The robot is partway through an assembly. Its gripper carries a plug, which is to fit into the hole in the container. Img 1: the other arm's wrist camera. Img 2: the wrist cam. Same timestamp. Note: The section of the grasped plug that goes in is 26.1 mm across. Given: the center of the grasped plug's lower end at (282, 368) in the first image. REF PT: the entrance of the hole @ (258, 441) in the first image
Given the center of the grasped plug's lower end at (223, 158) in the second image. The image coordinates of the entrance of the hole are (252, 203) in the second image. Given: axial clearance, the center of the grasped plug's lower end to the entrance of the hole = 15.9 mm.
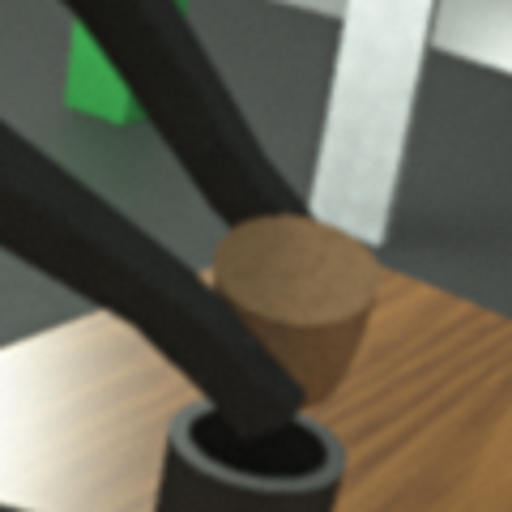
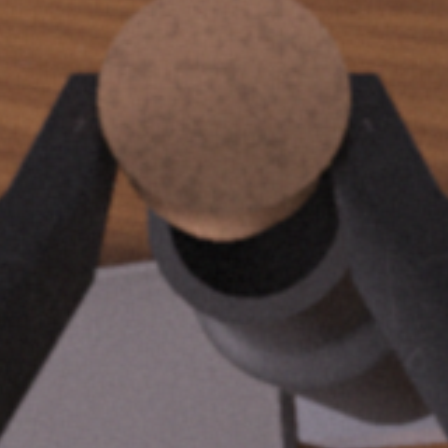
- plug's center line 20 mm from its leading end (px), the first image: (295, 281)
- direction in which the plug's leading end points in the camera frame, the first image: [0.02, 0.70, 0.72]
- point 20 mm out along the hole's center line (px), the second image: (207, 161)
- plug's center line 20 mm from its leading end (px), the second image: (223, 99)
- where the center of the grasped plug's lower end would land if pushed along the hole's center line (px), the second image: (258, 192)
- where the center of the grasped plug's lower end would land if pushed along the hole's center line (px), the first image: (265, 446)

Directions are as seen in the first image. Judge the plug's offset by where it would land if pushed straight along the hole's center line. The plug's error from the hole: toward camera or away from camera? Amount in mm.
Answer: Toward camera, 1.1 mm.

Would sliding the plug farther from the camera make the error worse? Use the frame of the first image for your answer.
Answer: No

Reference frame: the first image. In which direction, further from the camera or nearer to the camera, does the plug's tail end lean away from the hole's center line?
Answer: nearer

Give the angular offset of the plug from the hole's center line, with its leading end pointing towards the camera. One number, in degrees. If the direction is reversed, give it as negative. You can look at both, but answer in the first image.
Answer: -18

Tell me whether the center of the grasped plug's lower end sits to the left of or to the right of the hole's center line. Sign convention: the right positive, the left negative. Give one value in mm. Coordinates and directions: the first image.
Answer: 1.4

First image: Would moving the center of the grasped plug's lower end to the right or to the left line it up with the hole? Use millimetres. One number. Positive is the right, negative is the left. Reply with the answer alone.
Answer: -1.4

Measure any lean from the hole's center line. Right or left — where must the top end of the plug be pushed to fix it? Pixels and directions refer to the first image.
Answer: It must be pushed to the right.
